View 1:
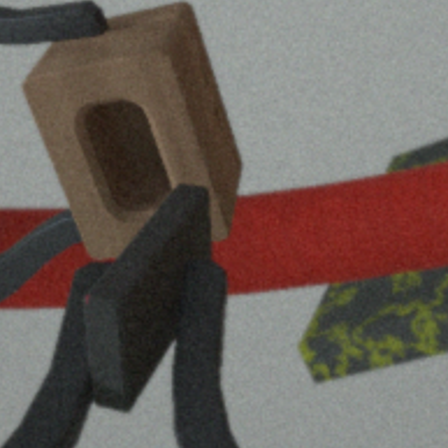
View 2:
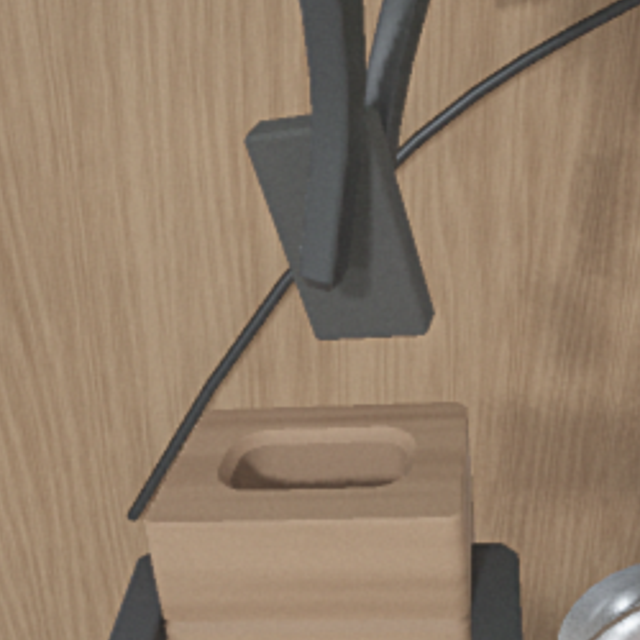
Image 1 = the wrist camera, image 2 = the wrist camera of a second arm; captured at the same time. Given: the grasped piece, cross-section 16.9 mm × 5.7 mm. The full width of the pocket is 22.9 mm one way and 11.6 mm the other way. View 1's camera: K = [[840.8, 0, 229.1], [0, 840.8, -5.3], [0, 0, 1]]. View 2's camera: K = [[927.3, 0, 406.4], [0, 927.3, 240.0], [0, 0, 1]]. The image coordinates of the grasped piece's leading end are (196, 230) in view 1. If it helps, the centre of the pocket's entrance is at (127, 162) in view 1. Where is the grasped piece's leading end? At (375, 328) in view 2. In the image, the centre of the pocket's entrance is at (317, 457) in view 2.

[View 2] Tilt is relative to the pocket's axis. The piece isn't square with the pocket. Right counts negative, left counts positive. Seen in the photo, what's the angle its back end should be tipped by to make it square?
-11°

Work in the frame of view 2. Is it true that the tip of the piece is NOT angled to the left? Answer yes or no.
yes

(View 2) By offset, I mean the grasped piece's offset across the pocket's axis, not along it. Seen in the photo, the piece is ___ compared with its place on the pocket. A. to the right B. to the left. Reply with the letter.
A

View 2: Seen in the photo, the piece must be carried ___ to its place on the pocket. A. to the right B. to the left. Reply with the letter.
B

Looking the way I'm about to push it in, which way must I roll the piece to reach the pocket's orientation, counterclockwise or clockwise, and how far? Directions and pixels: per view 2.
Counterclockwise, 12°.

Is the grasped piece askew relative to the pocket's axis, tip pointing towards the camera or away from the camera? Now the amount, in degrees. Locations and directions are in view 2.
away, 9°

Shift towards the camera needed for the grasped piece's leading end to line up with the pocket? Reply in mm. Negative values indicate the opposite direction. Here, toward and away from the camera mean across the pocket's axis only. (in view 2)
11.1

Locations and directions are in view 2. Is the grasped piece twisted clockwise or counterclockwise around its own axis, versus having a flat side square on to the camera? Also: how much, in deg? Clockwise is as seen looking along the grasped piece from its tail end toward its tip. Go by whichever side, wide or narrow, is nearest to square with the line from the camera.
clockwise, 27°
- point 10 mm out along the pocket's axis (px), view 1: (113, 195)
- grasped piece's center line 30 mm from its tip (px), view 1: (112, 347)
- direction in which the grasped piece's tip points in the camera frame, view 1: [0.33, -0.26, 0.91]
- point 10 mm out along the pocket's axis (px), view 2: (308, 389)
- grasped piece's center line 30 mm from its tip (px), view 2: (313, 135)
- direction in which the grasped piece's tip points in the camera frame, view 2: [0.24, 0.85, 0.47]
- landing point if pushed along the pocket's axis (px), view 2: (383, 406)
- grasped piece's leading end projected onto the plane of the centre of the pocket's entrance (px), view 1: (207, 185)
